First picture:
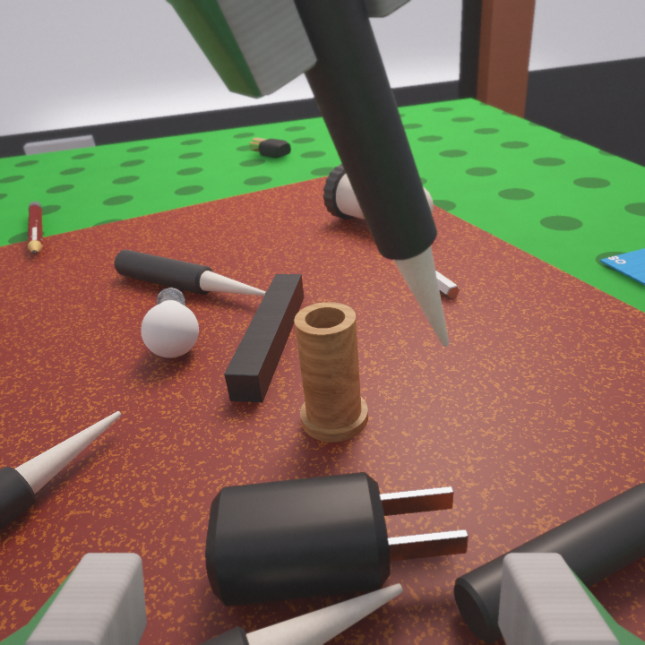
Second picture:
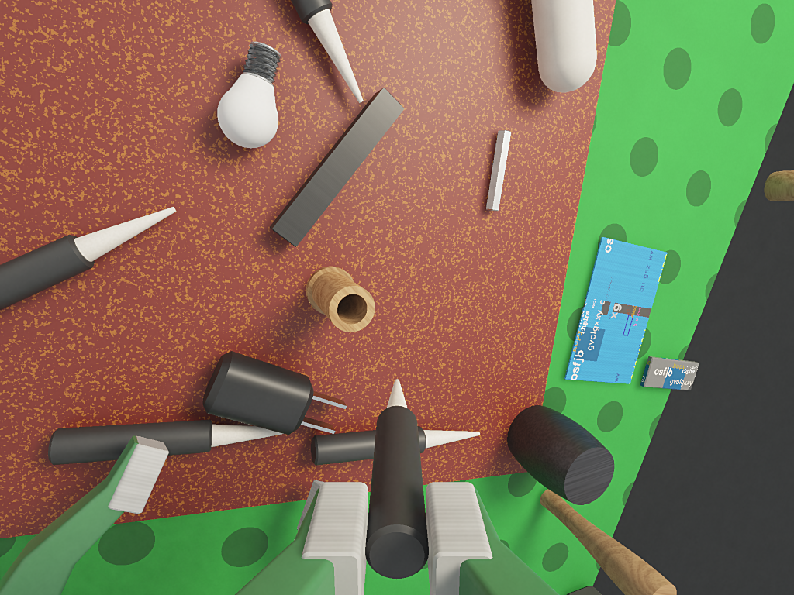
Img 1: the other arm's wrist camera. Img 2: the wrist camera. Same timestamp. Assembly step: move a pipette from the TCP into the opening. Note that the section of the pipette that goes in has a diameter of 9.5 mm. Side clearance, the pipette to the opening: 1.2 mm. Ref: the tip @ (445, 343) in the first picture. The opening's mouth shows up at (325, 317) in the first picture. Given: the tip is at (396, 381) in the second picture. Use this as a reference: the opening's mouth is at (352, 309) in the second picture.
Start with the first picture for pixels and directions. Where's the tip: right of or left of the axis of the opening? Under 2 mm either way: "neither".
right

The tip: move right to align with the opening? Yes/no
no

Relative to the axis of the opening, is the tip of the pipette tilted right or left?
right

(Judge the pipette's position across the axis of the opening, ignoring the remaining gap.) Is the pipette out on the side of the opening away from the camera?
No

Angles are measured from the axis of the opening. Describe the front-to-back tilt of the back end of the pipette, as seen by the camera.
Leaning toward the camera

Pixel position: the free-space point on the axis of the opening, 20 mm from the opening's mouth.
(319, 255)

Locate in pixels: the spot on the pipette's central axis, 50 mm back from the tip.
(386, 184)

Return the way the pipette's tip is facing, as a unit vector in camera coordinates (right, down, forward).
[0.38, 0.68, 0.63]

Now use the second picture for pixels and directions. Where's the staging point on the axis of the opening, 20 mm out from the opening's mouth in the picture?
(368, 322)

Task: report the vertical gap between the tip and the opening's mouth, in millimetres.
0 mm

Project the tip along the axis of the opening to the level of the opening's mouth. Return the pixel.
(396, 380)

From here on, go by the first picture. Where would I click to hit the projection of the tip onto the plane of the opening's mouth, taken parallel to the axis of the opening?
(445, 345)
